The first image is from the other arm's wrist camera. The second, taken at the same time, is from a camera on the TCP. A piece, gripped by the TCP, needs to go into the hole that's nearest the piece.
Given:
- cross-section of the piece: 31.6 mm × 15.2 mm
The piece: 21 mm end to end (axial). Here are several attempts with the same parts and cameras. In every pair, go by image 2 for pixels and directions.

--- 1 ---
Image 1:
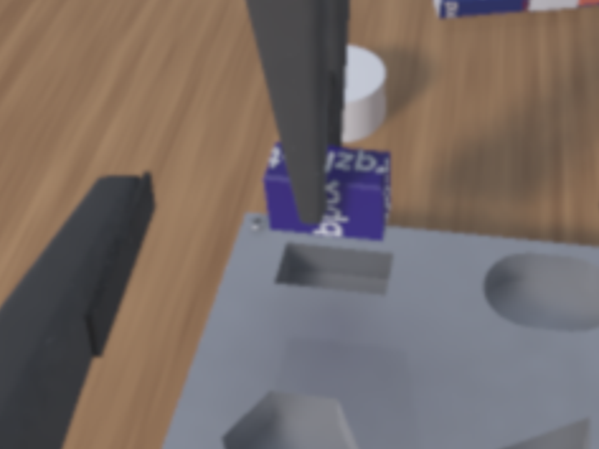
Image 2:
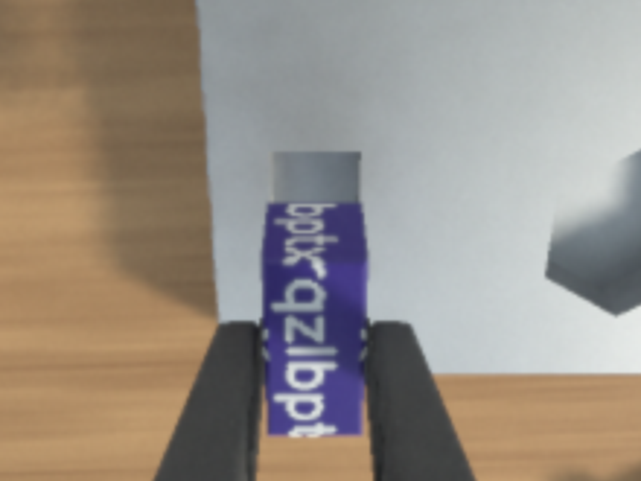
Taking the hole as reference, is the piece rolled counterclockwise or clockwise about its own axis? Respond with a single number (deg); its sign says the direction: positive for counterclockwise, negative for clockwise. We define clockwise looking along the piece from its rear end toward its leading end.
0
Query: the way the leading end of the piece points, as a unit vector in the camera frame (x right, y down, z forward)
[0.00, -0.53, 0.85]

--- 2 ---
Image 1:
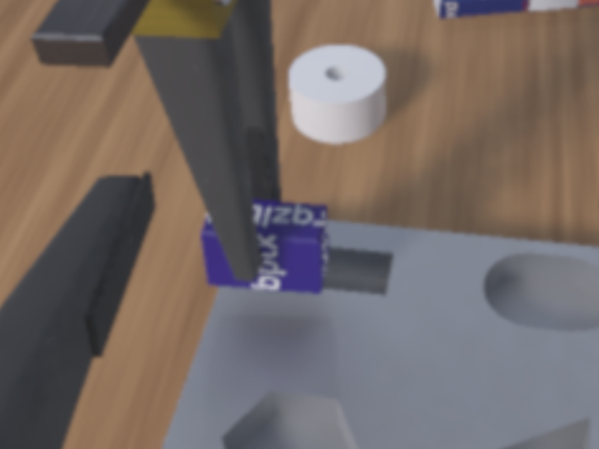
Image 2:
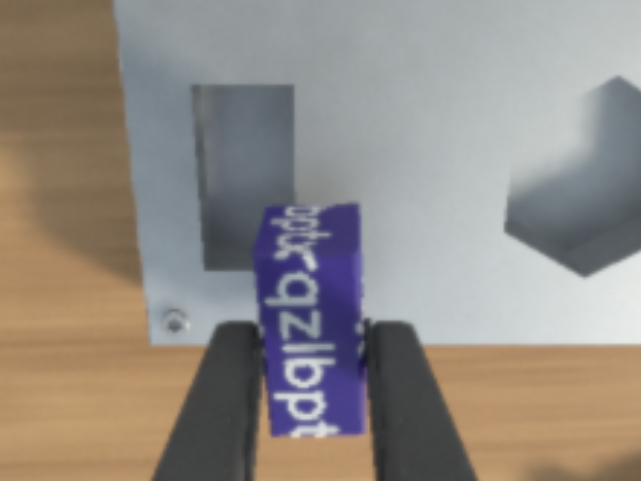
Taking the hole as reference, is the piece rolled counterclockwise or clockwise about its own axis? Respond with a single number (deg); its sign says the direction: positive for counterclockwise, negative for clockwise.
3
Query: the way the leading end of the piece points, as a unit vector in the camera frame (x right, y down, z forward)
[0.05, -0.47, 0.88]
